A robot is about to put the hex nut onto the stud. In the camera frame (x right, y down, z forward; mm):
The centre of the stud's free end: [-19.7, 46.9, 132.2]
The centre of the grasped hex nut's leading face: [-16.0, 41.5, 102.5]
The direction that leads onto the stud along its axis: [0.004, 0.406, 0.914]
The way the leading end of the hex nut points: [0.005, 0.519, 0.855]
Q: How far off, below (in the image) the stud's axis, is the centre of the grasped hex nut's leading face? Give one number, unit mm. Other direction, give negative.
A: 7.0

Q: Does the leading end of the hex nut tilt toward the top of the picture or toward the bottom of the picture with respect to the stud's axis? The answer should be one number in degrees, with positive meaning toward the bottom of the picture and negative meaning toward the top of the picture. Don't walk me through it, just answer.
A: 7

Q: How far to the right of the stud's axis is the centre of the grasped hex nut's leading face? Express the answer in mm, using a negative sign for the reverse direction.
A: 3.8
